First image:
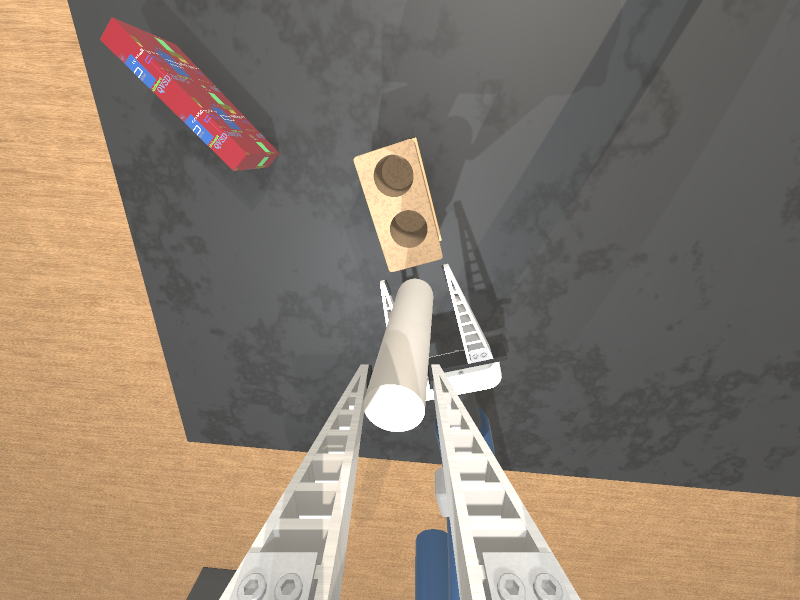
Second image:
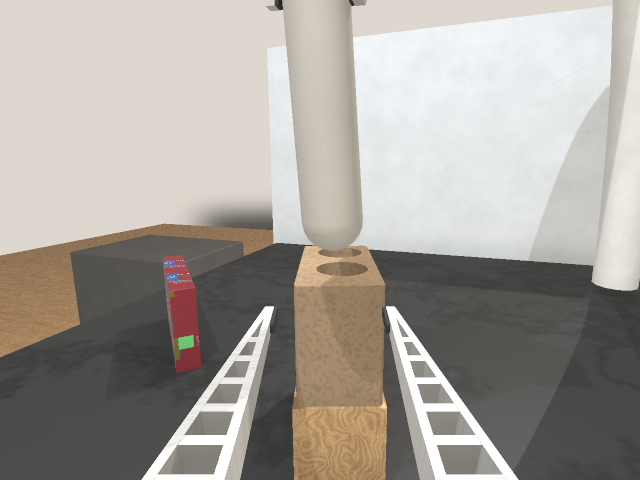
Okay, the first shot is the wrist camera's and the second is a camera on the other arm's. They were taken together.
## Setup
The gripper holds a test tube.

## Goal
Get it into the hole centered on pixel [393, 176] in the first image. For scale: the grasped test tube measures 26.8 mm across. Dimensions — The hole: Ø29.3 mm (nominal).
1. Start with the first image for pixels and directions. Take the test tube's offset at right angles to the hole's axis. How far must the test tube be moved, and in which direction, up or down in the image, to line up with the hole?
80 mm up
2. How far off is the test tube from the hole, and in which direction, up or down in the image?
80 mm down
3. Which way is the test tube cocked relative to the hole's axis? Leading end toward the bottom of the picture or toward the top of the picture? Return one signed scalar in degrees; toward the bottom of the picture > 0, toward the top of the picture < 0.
-1.7
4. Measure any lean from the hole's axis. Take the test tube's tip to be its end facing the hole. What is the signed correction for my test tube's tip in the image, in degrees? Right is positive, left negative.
-3.6°
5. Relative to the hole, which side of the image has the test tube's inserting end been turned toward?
Right
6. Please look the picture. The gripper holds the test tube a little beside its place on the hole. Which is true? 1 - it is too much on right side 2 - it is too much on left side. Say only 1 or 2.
1
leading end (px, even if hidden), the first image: (416, 289)
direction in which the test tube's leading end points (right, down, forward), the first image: [0.12, -0.43, 0.89]
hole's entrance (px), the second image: (339, 252)
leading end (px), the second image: (334, 249)
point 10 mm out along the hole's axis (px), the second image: (339, 237)
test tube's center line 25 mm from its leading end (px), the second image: (330, 192)
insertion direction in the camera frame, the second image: [0.00, 0.98, 0.19]
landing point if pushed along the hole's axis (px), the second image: (334, 293)
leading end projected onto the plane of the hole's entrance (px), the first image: (416, 280)
